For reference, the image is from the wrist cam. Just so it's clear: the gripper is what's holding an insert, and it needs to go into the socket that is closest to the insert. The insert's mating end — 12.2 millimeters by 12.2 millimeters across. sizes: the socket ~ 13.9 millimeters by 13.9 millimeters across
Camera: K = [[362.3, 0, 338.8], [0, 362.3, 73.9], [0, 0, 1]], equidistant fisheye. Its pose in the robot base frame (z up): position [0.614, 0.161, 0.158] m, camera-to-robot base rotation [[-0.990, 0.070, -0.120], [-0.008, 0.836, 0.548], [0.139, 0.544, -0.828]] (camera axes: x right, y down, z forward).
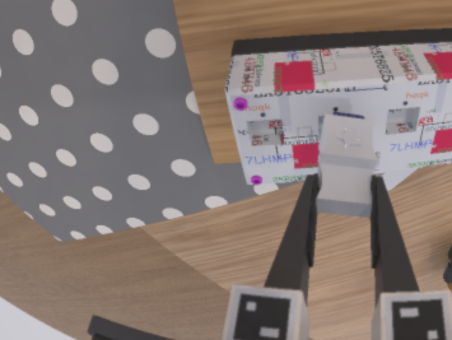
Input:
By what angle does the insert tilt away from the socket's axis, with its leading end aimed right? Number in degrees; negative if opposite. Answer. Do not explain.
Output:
+10
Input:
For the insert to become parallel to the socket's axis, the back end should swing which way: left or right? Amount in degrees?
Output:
10° right
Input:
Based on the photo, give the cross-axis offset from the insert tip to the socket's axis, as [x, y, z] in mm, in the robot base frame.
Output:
[3.7, 5.5, 0.0]
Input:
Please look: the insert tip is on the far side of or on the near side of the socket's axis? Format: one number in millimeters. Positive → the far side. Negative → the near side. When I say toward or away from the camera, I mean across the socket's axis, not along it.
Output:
-4.8
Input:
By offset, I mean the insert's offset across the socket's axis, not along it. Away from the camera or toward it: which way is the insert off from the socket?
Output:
toward
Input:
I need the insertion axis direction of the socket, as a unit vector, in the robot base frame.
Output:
[0.00, 0.00, -1.00]
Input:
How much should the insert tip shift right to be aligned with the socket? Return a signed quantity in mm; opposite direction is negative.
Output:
-4.6
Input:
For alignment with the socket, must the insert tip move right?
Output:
No
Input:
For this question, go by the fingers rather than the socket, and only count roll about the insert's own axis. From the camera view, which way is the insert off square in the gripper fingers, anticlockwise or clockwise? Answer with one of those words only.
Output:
clockwise
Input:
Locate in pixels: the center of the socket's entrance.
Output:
[335, 127]
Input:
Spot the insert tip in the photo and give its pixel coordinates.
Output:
[346, 123]
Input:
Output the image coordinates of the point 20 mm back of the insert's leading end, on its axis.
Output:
[345, 162]
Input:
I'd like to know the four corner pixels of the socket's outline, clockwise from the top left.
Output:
[318, 115], [352, 113], [351, 138], [319, 141]
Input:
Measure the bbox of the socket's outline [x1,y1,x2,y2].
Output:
[318, 113, 352, 141]
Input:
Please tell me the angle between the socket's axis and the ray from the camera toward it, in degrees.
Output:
42
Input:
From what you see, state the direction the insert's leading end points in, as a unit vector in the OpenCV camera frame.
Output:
[0.03, -0.60, 0.80]
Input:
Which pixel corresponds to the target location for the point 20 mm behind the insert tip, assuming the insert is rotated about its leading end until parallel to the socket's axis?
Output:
[355, 160]
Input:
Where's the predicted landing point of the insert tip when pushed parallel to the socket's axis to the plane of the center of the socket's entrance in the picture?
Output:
[344, 116]
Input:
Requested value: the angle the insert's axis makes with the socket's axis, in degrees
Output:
10
